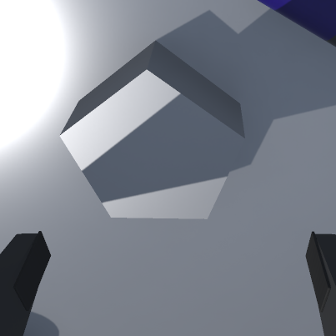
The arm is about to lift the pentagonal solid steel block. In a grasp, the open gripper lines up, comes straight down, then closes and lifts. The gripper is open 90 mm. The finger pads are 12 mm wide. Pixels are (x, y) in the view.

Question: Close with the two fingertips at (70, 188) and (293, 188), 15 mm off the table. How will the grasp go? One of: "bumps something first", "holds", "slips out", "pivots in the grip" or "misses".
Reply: holds
